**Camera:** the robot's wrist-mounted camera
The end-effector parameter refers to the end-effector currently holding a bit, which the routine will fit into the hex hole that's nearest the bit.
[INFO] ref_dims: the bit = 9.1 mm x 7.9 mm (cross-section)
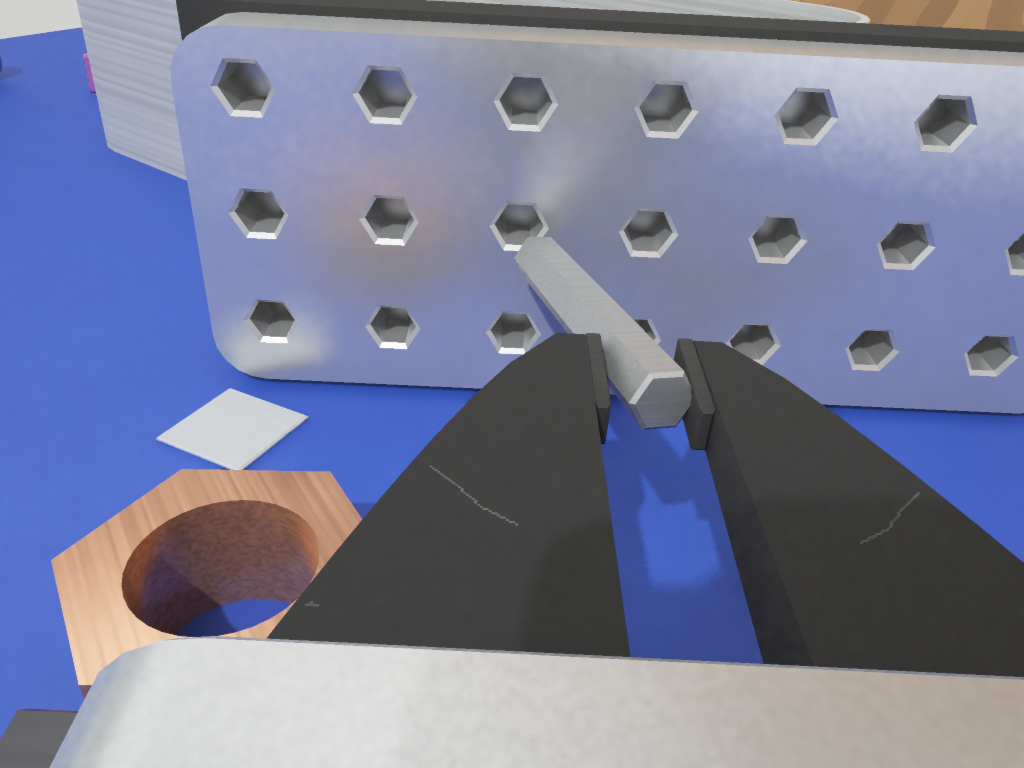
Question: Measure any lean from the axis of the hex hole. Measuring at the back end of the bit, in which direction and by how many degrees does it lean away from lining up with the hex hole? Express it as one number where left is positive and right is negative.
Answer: -14°
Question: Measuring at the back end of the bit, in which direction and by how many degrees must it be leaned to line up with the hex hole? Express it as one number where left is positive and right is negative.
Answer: +14°
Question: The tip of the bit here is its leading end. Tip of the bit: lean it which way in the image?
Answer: Right
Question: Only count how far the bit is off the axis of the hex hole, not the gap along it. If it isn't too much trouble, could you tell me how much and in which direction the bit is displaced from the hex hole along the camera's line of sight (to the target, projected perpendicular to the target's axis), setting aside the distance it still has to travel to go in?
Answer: 2.9 mm away from the camera
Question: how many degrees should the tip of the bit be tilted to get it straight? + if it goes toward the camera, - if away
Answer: +7°
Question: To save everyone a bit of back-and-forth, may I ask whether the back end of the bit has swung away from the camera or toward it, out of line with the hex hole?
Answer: Toward
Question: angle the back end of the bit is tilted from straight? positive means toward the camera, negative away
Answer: +7°
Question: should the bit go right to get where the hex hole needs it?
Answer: no
